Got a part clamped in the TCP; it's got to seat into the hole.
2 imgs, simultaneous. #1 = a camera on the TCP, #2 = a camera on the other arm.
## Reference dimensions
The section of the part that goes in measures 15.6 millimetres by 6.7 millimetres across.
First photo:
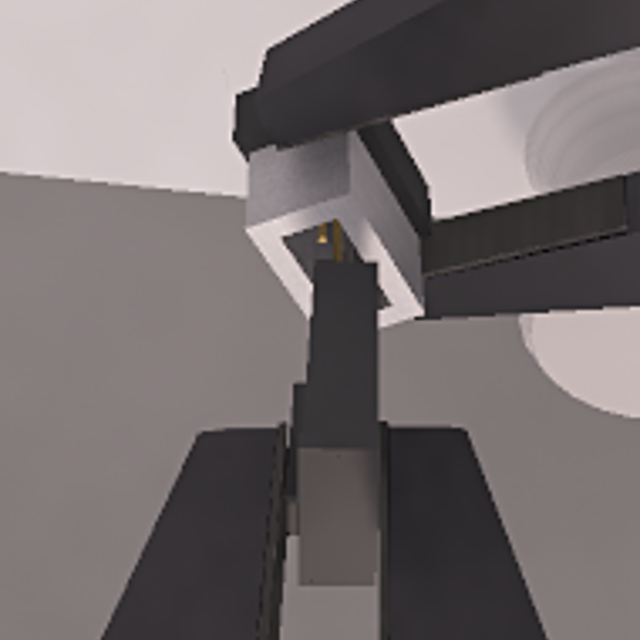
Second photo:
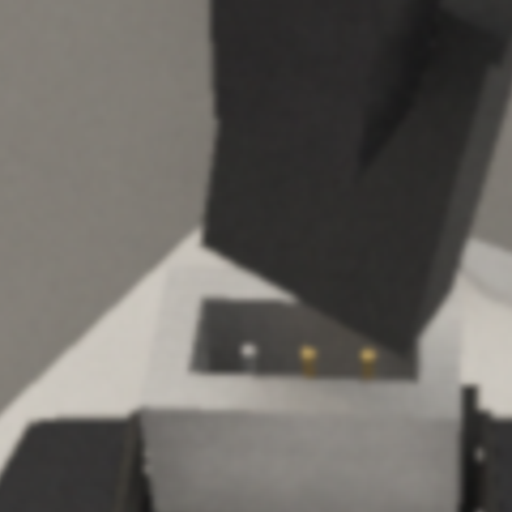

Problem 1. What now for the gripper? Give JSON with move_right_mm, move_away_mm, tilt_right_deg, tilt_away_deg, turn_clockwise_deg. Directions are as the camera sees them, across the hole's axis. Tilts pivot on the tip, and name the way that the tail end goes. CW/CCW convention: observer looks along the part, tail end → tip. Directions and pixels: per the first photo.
{"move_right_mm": -0.7, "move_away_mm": 2.1, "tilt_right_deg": 2, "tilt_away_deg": 10, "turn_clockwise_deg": -25}
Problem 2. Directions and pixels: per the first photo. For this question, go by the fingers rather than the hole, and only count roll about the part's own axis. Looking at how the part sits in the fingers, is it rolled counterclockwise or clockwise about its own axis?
Clockwise
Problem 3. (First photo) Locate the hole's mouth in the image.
[337, 272]
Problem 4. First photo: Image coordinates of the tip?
[345, 317]
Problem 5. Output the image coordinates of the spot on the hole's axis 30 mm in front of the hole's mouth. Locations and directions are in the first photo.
[341, 500]
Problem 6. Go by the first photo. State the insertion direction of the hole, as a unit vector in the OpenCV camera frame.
[-0.05, -0.64, 0.77]
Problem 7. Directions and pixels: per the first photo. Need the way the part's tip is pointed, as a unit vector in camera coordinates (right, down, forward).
[-0.02, -0.49, 0.87]
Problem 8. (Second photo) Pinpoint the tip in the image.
[325, 272]
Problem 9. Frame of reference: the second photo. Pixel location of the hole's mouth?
[307, 338]
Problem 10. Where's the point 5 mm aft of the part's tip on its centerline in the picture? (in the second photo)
[336, 222]
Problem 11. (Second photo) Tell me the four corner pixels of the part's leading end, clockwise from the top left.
[252, 188], [451, 295], [404, 363], [198, 249]
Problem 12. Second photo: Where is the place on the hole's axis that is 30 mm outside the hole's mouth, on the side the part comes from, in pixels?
[288, 3]
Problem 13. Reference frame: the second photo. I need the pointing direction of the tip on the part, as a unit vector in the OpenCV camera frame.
[-0.16, 0.74, 0.65]
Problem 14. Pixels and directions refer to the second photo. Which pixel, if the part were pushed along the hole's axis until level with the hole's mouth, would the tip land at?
[329, 356]
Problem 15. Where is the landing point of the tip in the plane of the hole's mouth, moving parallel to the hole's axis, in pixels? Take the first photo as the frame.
[344, 259]
